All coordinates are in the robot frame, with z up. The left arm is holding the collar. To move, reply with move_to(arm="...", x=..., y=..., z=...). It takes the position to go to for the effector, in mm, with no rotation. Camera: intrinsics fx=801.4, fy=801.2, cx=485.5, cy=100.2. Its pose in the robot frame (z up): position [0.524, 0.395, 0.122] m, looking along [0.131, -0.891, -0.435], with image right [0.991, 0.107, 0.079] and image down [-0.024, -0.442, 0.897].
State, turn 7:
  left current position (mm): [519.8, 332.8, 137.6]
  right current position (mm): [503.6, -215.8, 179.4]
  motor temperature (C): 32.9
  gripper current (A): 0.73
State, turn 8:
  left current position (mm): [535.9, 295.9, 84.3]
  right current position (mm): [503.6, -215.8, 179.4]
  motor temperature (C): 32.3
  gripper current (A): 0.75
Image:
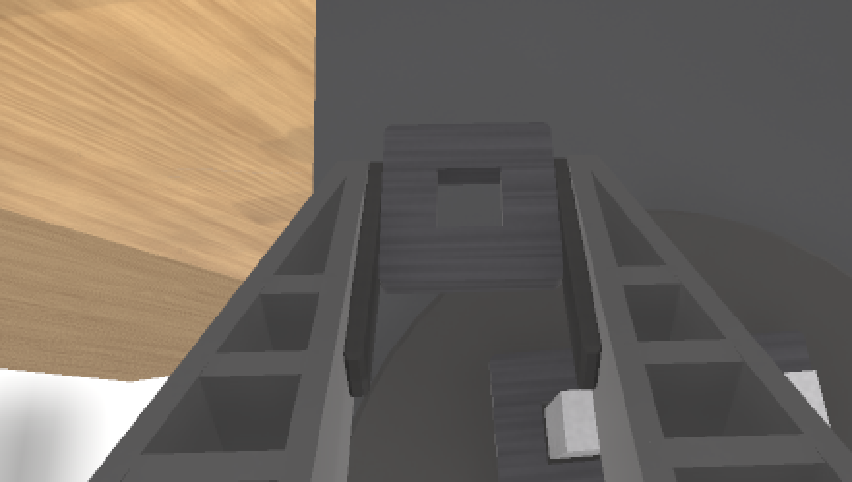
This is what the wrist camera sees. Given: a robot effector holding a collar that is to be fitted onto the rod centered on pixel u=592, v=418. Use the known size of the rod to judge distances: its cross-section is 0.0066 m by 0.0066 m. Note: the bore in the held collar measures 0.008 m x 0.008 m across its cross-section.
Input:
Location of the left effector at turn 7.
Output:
[519.8, 332.8, 137.6]
